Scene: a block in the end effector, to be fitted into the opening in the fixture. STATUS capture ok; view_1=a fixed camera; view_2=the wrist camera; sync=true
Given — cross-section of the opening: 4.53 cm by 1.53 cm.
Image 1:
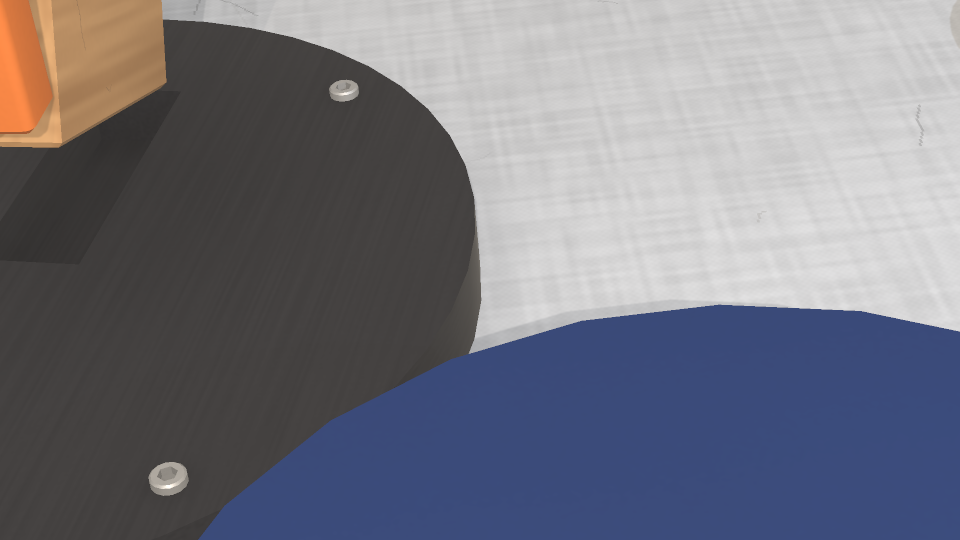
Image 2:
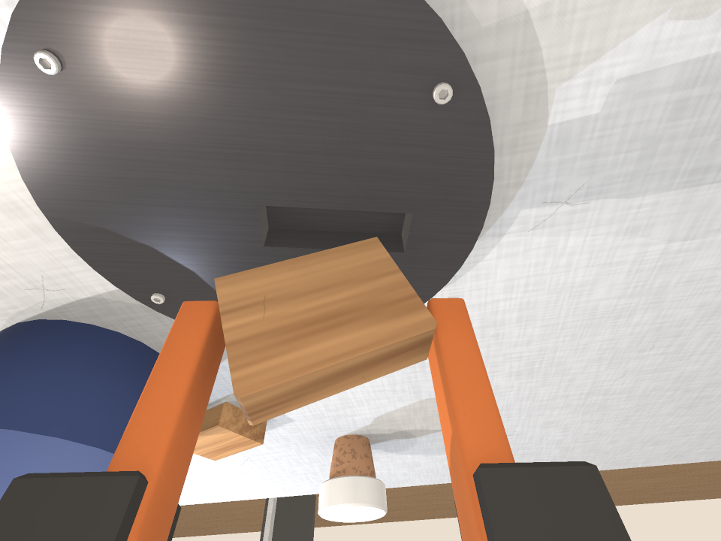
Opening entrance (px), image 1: (84, 169)
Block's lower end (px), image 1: (68, 114)
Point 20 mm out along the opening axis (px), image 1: (55, 51)
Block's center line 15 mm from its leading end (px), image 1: (60, 5)
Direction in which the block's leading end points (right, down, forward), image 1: [0.01, 0.96, 0.27]
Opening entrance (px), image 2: (335, 230)
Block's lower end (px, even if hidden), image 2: (302, 273)
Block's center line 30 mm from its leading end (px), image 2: (339, 360)
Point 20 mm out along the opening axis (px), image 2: (333, 276)
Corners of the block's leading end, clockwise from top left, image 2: (217, 277), (373, 237), (371, 270), (230, 310)
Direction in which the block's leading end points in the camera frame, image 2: [-0.38, -0.65, 0.65]
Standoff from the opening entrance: 15.2 mm
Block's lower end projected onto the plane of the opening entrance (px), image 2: (307, 239)
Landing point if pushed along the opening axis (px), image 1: (90, 205)

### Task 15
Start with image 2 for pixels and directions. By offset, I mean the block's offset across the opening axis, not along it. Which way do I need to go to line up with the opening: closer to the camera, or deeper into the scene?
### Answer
Closer to the camera.

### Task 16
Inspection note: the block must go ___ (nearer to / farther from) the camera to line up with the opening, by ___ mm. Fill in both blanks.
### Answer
Nearer to, 4.8 mm

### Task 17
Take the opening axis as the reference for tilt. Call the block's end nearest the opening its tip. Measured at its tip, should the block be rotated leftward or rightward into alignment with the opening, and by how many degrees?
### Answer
Rightward, 21°

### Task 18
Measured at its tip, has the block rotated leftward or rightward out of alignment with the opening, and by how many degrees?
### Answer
Leftward, 21°

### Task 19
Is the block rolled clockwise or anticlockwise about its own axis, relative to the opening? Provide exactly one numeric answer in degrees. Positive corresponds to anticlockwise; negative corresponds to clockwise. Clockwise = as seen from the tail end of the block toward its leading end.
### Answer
4

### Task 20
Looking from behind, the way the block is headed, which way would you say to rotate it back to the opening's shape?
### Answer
Clockwise.

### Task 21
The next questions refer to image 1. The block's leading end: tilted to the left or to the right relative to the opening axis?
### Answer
Left

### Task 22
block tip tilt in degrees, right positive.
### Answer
-9
